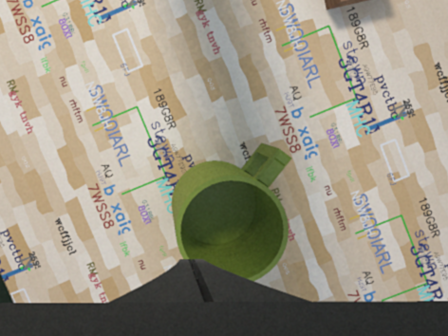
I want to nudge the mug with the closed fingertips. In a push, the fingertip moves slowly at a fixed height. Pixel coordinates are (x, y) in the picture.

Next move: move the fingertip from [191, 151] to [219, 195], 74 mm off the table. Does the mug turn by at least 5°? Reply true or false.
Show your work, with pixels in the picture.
In the picture, it goes mostly down.
The center of mass is at [225, 207]. Projected to the push's height, it's at [234, 220].
The push's line passes through the center of mass.
Pushing down, through the center of mass, slides it with almost no turn.
Answer: false
